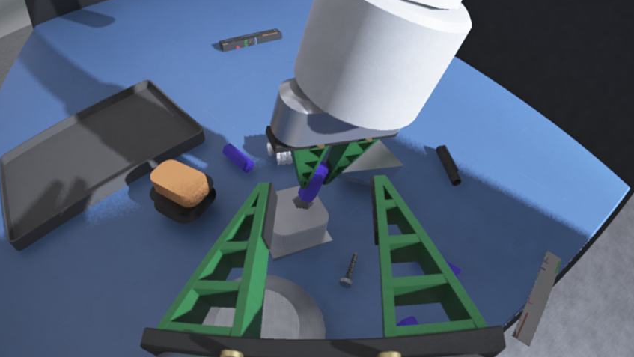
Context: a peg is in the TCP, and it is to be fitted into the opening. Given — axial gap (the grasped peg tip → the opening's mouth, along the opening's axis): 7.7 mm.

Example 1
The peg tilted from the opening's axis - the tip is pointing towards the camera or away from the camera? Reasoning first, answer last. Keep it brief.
If it were straight, the peg would be seen about 45° from end-on
It's seen about 37° from end-on
Its back end leans 45 - 37 = 8° towards the camera, so its tip points away from the camera
Answer: away
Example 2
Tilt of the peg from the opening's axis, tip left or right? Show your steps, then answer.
Tip at (306, 195)
30 mm back along its center line: (317, 172)
If it were straight, that would be at (310, 166)
The difference has a component of 7.4 px right
At about 1.4 px/mm, that's 7.4 / 1.4 = 5.3 mm
Its back end leans asin(5.3 / 30) = 10° that way, so its tip points left
Answer: left
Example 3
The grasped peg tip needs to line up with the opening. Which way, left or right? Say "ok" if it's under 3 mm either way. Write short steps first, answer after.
Tip at (306, 195), opening at (303, 201)
Gap along the axis ≈ 7.7 mm
Pushed straight in, it lands at (305, 202)
Its miss has a component of 2.5 px right
Scale that way ≈ 1.27 px/mm
Offset = 2.5 / 1.27 = 2.0 mm
Answer: ok
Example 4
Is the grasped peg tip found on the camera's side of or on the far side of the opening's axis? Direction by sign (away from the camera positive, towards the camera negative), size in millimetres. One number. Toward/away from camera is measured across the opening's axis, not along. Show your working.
Tip at (306, 195), opening at (303, 201)
Gap along the axis ≈ 7.7 mm
Pushed straight in, it lands at (305, 202)
Its miss has a component of 0.6 px towards the camera
Scale that way ≈ 0.91 px/mm
Offset = 0.6 / 0.91 = 0.7 mm
Answer: -0.7
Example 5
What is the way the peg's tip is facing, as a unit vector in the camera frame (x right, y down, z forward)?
[-0.28, 0.60, 0.75]
